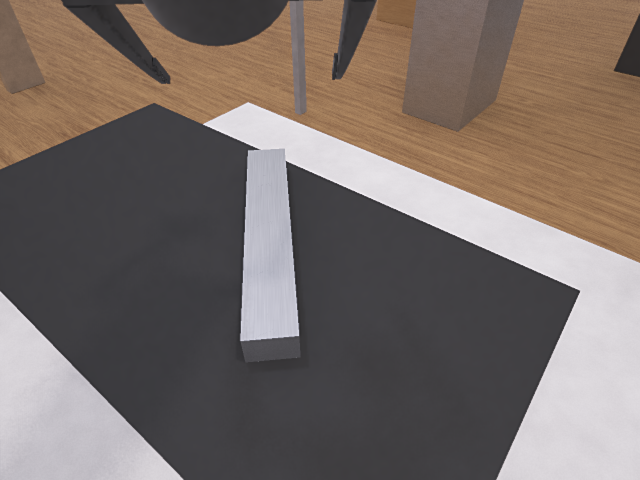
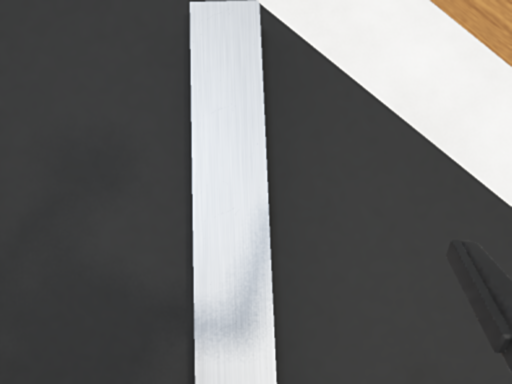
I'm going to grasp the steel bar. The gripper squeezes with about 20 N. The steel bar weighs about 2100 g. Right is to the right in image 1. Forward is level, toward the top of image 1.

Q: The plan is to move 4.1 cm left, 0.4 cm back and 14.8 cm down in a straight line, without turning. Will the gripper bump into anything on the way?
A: Yes.
